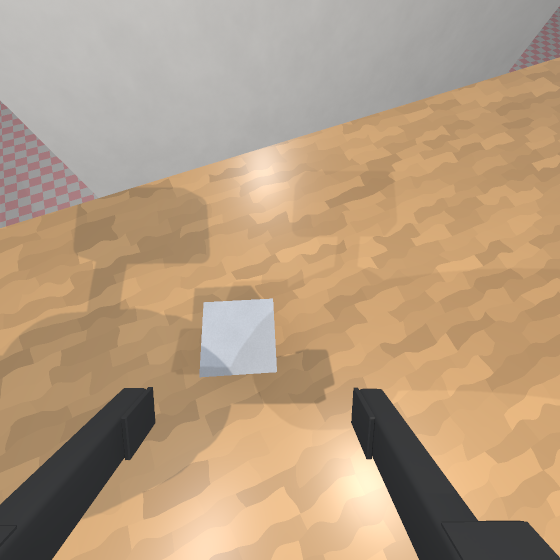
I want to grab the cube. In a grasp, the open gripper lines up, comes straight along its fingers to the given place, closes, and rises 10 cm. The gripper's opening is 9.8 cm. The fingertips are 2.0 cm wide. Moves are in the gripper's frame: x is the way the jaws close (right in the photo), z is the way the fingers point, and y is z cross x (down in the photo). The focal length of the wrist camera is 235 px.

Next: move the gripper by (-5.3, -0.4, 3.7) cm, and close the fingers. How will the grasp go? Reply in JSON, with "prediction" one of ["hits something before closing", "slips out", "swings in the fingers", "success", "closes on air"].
{"prediction": "hits something before closing"}
